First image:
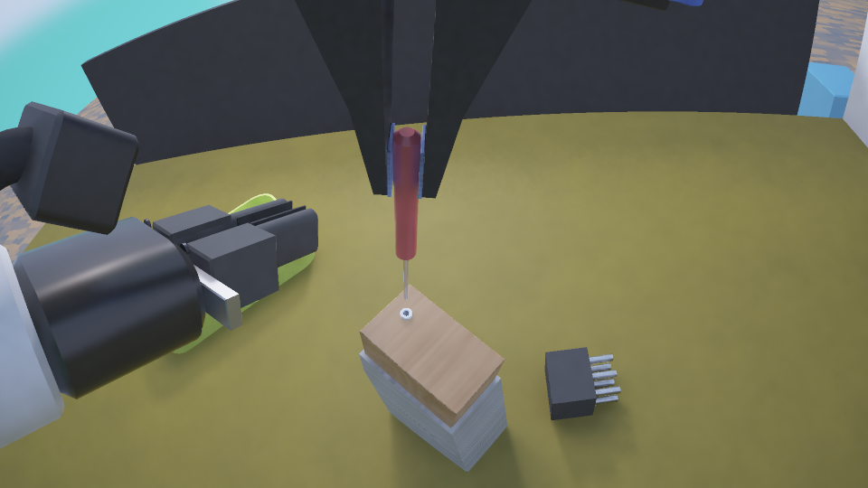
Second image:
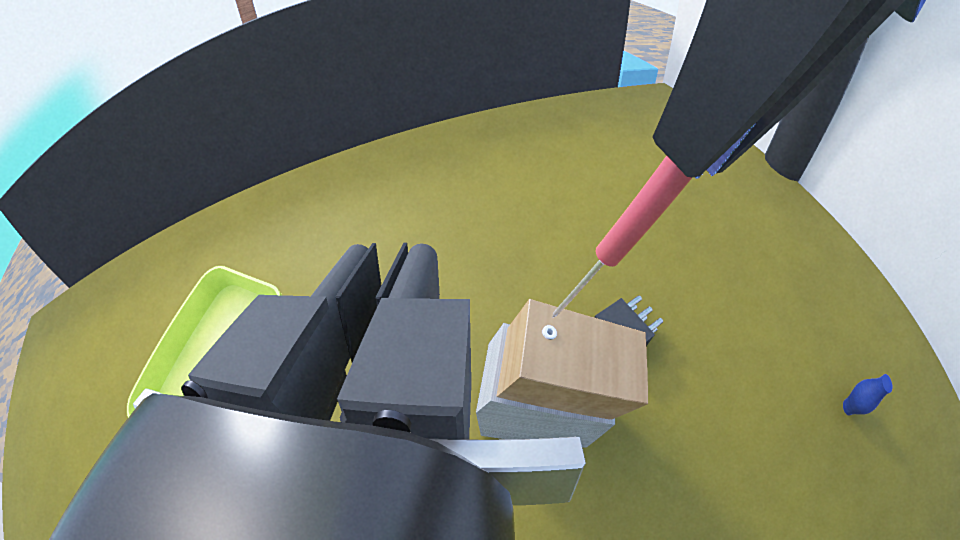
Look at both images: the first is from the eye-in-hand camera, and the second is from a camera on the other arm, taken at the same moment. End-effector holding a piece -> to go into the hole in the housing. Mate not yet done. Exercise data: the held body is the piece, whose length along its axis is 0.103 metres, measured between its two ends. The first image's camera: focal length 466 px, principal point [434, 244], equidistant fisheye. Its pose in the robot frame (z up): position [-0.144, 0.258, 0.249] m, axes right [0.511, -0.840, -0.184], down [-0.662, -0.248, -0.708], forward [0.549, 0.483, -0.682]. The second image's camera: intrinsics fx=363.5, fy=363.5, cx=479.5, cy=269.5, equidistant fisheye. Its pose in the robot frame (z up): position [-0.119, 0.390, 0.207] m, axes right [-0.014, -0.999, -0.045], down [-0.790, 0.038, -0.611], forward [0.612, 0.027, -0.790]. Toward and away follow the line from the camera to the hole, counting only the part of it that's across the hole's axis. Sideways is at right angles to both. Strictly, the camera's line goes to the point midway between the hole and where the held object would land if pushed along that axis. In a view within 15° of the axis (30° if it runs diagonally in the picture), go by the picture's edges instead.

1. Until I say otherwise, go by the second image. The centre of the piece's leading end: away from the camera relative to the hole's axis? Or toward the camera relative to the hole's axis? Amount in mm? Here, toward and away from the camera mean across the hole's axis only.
Away, 0.7 mm
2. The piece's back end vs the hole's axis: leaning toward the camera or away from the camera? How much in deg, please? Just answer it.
Away, 1°
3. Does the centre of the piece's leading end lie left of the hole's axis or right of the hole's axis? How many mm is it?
Left, 3.4 mm
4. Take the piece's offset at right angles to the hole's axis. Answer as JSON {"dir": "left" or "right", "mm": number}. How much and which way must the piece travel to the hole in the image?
{"dir": "right", "mm": 3.4}
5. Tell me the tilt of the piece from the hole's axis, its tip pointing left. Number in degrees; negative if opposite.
0
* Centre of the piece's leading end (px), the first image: [405, 300]
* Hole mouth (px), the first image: [406, 313]
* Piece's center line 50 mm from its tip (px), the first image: [405, 238]
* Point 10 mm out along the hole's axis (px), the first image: [406, 303]
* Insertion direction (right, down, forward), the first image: [-0.04, 0.57, 0.82]
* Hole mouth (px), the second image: [550, 331]
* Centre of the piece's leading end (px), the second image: [552, 317]
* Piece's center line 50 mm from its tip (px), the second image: [622, 237]
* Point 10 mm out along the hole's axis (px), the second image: [561, 320]
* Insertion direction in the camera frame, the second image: [-0.25, 0.55, 0.80]
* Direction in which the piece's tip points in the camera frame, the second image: [-0.26, 0.55, 0.79]
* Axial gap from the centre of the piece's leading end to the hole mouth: 6.9 mm
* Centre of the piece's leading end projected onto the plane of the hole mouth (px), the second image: [545, 324]
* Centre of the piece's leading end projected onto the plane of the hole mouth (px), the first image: [406, 306]
